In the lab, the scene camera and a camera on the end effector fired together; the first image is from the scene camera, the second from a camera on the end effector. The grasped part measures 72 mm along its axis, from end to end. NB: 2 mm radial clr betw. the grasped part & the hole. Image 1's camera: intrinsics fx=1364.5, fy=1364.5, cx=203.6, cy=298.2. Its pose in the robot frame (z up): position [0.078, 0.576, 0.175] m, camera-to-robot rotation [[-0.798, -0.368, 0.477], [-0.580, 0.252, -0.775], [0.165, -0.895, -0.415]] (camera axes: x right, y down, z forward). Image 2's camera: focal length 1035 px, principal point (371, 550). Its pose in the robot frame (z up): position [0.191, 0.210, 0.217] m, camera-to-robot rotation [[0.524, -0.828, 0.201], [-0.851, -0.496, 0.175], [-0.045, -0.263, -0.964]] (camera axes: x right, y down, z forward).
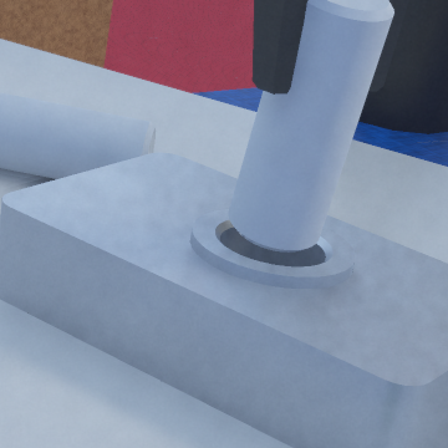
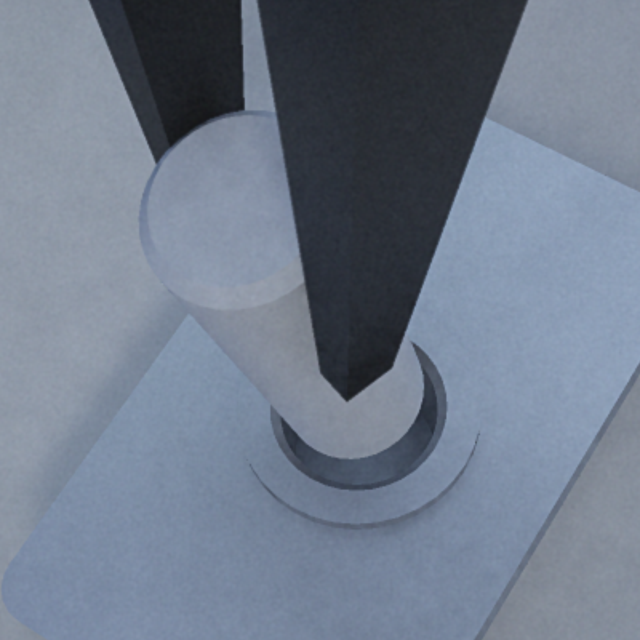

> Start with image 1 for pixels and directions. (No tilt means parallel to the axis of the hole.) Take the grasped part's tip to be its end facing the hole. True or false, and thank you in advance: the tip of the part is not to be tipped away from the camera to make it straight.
True

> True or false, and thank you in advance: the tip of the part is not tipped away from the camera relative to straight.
False

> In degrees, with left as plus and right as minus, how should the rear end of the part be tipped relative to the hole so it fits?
+5°

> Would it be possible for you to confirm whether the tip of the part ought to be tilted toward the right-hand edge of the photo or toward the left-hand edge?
It ought to be tilted toward the right-hand edge.
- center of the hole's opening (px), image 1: (274, 241)
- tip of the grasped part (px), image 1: (272, 229)
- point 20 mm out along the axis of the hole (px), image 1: (287, 175)
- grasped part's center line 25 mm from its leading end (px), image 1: (296, 153)
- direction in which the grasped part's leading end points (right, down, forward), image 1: [-0.23, 0.81, 0.54]
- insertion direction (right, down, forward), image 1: [-0.17, 0.89, 0.41]
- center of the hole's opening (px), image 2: (358, 406)
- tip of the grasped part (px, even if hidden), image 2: (355, 393)
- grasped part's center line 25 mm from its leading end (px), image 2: (324, 344)
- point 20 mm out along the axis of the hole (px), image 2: (351, 360)
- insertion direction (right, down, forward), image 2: [0.05, 0.26, 0.96]
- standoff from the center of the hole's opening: 3.4 mm
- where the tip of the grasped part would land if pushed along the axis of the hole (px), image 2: (356, 400)
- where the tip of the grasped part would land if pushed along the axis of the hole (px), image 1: (270, 240)
